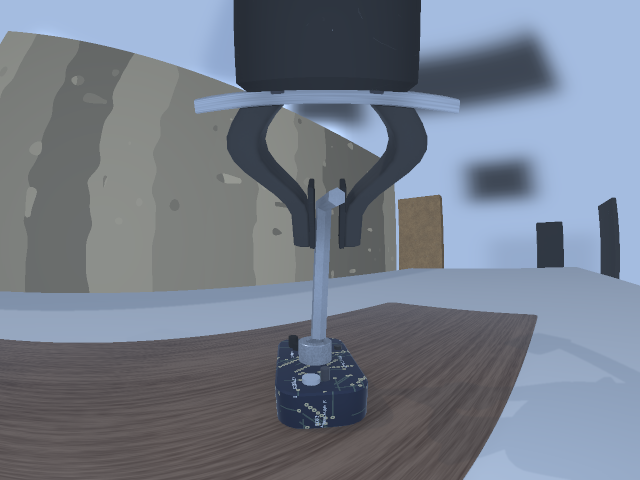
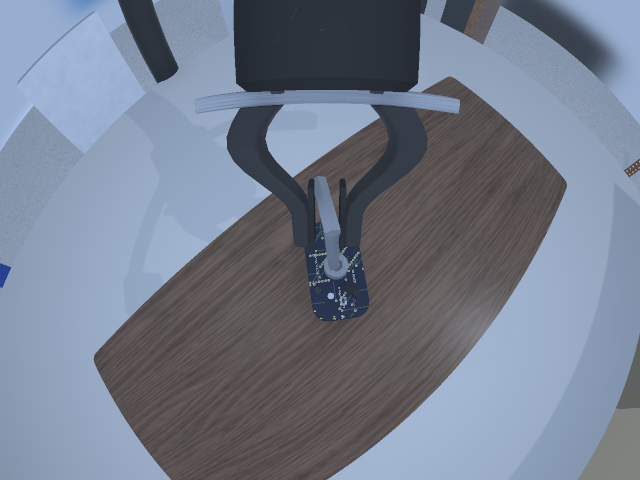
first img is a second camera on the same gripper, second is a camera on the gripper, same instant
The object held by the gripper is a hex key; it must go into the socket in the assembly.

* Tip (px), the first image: [318, 338]
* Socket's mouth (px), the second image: [336, 264]
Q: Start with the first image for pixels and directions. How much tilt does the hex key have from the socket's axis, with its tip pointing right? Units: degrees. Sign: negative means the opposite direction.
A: -2
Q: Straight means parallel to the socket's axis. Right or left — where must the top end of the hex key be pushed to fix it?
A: It must be pushed to the left.
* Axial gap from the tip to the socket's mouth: 1 mm
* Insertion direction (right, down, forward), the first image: [0.00, 1.00, -0.06]
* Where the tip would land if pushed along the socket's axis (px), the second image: [333, 264]
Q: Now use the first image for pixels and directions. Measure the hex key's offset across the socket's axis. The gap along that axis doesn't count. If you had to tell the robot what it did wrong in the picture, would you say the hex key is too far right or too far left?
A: I'd say it's too far right.
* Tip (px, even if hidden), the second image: [333, 264]
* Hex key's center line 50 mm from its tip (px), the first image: [322, 239]
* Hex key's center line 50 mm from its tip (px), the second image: [331, 238]
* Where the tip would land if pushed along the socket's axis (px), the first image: [318, 340]
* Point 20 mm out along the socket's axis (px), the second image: [337, 257]
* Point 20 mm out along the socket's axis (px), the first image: [314, 302]
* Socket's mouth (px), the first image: [314, 340]
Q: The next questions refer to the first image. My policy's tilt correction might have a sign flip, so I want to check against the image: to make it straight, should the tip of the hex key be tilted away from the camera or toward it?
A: The tip should be tilted toward the camera.
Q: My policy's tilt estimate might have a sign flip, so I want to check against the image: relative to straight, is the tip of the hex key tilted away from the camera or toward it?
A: The tip is tilted away from the camera.
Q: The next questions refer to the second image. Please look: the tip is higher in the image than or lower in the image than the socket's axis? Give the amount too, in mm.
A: 0 mm
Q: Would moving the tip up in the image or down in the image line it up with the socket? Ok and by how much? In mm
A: 0 mm
